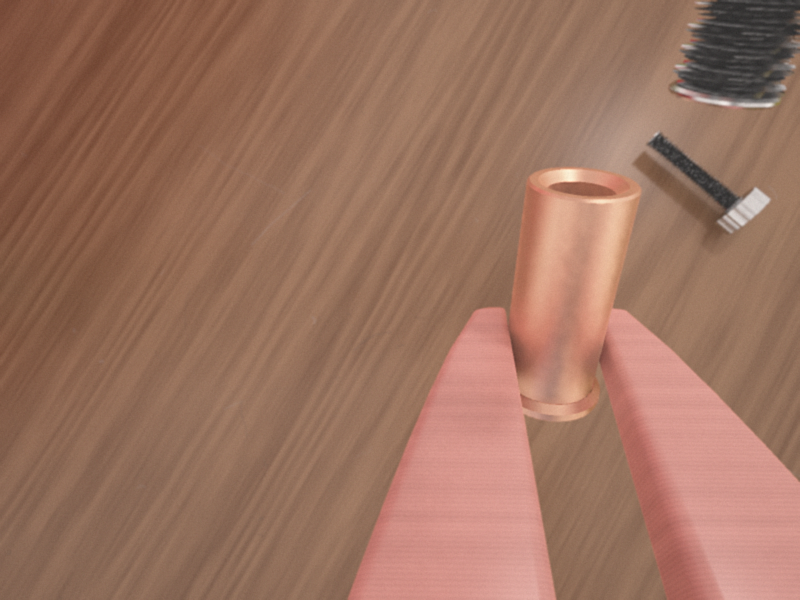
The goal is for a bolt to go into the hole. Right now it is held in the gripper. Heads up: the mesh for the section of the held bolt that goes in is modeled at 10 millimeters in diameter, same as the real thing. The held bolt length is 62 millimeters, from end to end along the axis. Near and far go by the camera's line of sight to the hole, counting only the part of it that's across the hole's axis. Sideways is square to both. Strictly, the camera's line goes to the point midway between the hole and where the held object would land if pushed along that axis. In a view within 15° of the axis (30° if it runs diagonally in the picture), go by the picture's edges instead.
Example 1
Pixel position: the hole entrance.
[583, 181]

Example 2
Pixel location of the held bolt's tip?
[721, 97]

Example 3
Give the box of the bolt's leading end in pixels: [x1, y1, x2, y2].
[666, 86, 778, 110]

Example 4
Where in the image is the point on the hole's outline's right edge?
[619, 186]

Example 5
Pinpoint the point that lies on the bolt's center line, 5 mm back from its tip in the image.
[742, 39]

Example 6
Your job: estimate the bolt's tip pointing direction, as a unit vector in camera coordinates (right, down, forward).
[-0.03, 0.82, 0.57]

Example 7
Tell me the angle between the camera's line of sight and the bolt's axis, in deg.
80 deg

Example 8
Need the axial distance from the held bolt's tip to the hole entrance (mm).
16.1 mm

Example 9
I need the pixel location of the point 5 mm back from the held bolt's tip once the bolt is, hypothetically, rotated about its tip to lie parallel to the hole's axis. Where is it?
[738, 38]

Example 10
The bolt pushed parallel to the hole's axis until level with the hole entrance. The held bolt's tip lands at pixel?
[674, 250]

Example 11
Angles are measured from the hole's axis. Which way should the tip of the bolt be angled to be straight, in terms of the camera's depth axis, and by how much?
Toward the camera, 3°

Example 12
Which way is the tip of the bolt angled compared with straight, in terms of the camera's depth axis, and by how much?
Away from the camera, 3°

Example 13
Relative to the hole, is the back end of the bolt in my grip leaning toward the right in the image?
Yes

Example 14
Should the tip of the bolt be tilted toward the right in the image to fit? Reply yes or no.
yes

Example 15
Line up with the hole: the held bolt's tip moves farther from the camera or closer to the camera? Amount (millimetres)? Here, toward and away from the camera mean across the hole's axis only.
Farther, 21.4 mm

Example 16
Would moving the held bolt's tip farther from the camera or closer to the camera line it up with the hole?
Farther

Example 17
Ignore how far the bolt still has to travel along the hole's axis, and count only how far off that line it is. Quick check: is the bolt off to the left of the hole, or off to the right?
It's off to the right.

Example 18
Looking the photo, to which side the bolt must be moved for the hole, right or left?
Left
